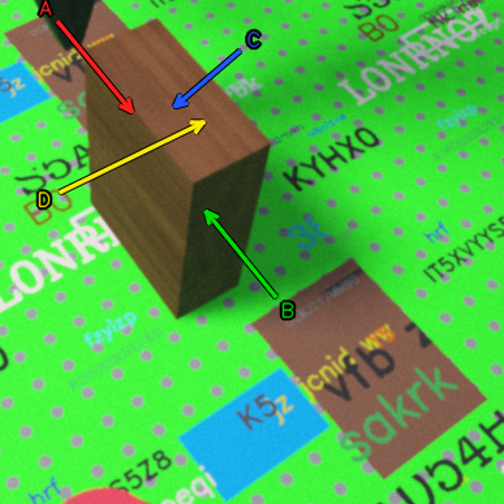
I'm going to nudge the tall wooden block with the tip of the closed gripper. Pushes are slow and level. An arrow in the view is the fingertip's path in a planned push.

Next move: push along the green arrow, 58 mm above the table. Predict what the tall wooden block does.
It slides along with almost no turn.

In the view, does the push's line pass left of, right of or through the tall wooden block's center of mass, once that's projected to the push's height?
Through it

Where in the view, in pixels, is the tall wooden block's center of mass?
[167, 177]

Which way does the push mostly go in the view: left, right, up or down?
up

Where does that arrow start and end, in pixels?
From [275, 296] to [206, 211]
